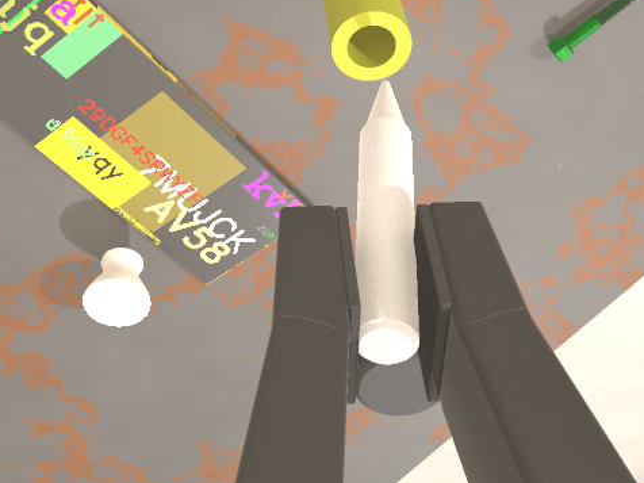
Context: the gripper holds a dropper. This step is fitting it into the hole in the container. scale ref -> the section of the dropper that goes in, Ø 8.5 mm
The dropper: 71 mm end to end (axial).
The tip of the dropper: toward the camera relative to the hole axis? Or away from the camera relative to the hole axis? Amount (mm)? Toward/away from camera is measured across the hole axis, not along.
away, 5.1 mm

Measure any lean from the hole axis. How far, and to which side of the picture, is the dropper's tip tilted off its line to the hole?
7° to the right
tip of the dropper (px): x=385, y=83
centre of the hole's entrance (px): x=371, y=46
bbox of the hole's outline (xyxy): [347, 25, 395, 67]
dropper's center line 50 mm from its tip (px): x=385, y=250
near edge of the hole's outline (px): x=366, y=26
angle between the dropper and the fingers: 7°
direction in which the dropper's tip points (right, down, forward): [0.10, -0.58, 0.81]
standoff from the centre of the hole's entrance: 7.0 mm
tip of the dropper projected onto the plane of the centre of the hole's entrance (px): x=381, y=66
